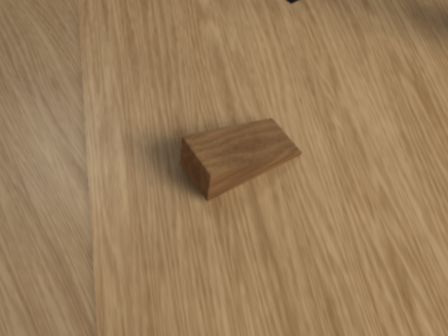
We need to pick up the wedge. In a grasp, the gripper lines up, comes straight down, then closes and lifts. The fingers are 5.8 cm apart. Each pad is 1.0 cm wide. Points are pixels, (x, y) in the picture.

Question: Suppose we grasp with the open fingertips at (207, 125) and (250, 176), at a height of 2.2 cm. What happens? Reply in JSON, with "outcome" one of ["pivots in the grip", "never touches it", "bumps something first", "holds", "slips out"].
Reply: {"outcome": "holds"}
